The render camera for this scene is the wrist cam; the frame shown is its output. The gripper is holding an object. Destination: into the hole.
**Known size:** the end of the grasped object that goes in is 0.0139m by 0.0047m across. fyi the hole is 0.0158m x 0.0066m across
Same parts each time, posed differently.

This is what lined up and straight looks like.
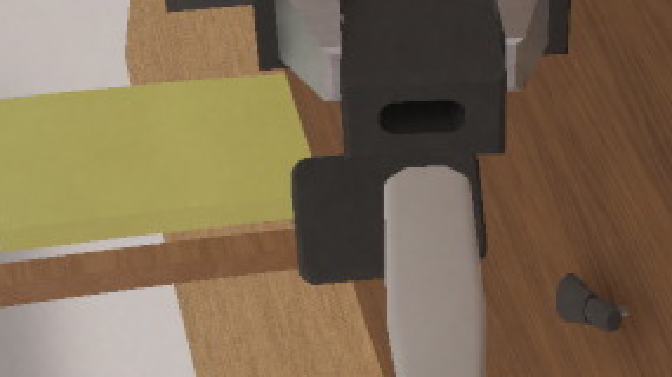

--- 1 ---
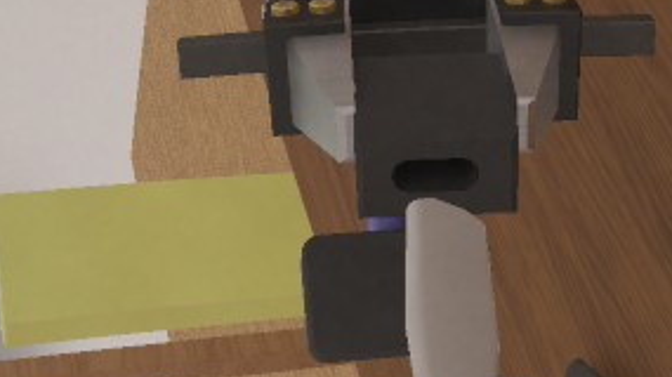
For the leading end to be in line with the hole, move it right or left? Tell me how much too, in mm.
left, 1.2 mm
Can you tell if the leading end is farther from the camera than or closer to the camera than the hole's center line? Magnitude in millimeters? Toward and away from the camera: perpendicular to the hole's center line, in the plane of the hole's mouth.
closer, 1.1 mm
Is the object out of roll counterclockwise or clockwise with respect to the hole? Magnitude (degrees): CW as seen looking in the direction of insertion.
clockwise, 24°
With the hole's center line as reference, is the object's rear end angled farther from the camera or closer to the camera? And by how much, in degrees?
closer, 2°
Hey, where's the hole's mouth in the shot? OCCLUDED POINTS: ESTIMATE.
[435, 175]
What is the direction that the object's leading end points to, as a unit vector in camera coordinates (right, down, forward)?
[-0.04, -0.58, 0.81]
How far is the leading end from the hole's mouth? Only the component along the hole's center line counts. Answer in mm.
16.0 mm

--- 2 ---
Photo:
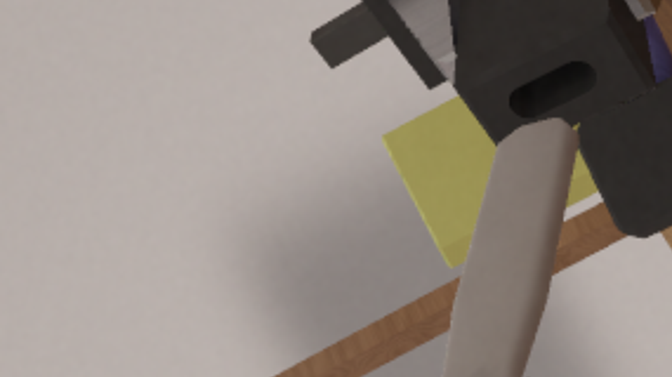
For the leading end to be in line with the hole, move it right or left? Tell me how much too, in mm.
right, 2.1 mm
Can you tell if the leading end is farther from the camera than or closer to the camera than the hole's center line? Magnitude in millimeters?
farther, 1.1 mm
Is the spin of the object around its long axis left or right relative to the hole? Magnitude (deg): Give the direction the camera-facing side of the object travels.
right, 6°
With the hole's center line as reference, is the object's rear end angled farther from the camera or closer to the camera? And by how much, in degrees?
farther, 5°
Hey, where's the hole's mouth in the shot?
[552, 89]
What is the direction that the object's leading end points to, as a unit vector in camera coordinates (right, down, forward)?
[0.19, -0.77, 0.61]
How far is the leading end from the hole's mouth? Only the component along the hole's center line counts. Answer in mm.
10.1 mm

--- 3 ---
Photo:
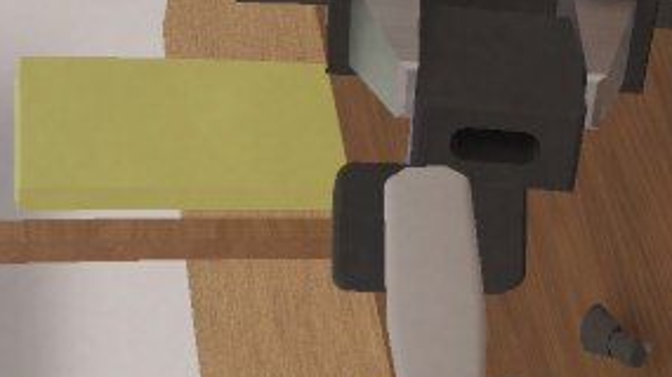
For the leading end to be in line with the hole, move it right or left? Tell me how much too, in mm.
right, 11.4 mm
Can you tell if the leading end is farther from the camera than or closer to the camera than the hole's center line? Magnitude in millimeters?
closer, 0.8 mm
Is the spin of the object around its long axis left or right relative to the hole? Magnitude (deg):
left, 5°
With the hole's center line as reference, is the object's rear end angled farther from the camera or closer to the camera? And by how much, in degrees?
0°
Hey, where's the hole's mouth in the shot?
[494, 146]
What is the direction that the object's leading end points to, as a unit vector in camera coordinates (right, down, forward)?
[-0.06, -0.67, 0.74]
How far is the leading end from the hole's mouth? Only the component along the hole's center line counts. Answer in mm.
11.2 mm

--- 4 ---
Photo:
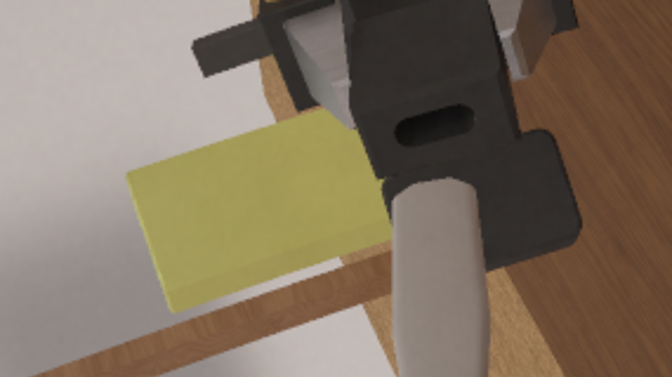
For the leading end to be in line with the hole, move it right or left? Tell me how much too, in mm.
right, 1.2 mm
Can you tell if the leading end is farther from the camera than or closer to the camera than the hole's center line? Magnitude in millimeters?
closer, 4.6 mm
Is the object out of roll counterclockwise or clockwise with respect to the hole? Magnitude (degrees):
clockwise, 7°
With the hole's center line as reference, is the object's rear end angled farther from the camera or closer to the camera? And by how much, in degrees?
closer, 3°
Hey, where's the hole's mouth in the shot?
[434, 126]
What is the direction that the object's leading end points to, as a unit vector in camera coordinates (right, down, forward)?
[-0.05, -0.64, 0.77]
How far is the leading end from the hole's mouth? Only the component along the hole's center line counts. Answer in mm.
29.5 mm

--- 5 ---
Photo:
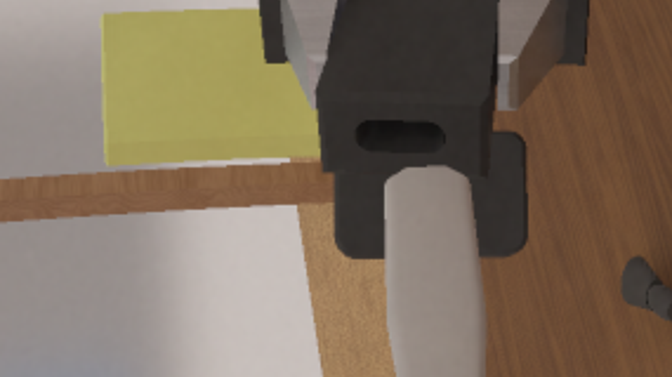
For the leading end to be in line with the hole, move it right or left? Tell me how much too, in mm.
left, 5.5 mm
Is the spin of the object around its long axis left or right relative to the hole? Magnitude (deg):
0°
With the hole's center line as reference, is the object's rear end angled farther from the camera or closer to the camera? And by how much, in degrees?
closer, 5°
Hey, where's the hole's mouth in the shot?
[399, 136]
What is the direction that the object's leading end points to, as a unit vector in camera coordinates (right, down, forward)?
[-0.06, -0.67, 0.74]
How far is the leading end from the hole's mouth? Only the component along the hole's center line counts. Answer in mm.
10.2 mm

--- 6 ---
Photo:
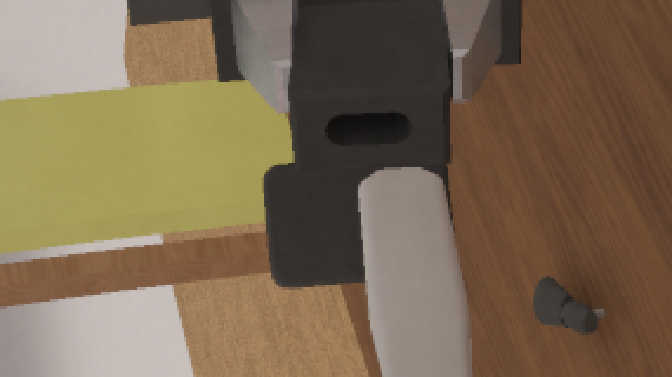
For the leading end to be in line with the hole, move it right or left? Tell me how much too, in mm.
left, 5.2 mm
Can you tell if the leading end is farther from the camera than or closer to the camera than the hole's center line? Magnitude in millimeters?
closer, 4.4 mm
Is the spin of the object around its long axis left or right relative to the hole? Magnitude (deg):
0°
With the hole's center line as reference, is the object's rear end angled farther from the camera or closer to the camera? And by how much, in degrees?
0°
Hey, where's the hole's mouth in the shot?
[368, 129]
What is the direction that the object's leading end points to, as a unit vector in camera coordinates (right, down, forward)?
[-0.12, -0.67, 0.73]
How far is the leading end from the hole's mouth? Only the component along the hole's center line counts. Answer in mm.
23.9 mm

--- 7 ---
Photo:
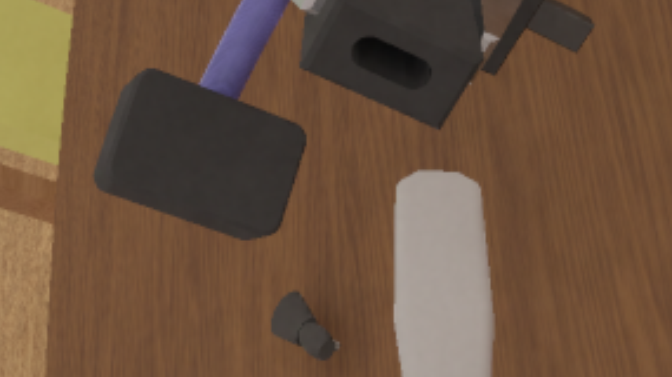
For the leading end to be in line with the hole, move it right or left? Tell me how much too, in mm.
left, 6.2 mm
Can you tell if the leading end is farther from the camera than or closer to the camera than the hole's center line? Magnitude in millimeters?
farther, 8.4 mm
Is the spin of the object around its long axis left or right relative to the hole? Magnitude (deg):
left, 26°
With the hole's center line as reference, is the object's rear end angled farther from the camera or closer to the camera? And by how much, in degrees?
0°
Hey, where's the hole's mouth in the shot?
[391, 63]
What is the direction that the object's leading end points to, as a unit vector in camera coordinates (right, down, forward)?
[-0.04, -0.66, 0.75]
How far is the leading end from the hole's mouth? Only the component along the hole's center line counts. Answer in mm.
29.4 mm
